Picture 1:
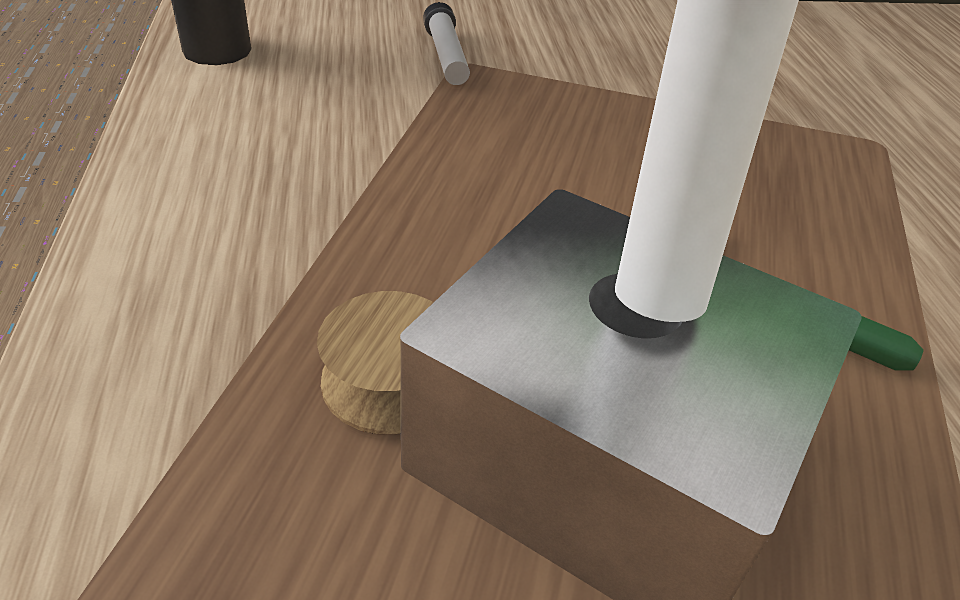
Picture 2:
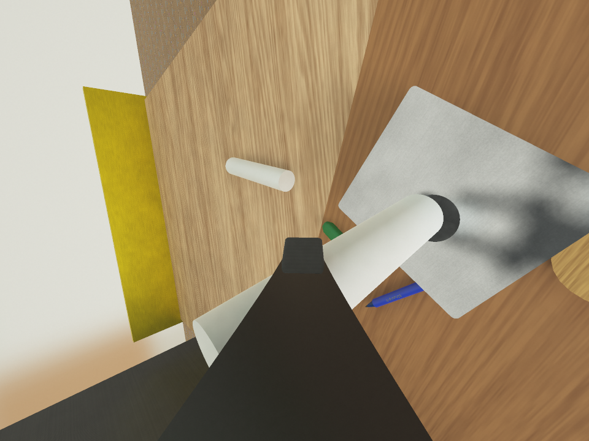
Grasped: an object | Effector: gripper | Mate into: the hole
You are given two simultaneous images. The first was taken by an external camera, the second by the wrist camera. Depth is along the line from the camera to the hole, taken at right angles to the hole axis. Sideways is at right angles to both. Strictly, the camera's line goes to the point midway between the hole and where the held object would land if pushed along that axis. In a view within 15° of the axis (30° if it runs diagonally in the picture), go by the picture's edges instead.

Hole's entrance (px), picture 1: [636, 304]
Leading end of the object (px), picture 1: [660, 298]
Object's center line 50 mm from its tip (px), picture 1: [699, 145]
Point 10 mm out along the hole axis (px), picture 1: [643, 280]
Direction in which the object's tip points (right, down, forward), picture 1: [-0.09, 0.84, 0.53]
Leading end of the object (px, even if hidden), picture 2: [419, 215]
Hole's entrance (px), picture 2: [432, 218]
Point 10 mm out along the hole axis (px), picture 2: [426, 221]
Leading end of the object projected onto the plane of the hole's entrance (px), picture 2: [421, 214]
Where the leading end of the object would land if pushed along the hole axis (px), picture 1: [656, 308]
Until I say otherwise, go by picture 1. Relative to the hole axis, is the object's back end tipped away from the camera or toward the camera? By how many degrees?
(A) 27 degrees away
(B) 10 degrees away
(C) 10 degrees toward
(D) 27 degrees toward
B
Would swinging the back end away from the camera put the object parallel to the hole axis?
No
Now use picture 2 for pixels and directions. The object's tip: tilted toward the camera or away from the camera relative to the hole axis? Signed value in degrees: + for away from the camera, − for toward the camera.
-7
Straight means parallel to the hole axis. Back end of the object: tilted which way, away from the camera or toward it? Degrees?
Away from the camera, 7°
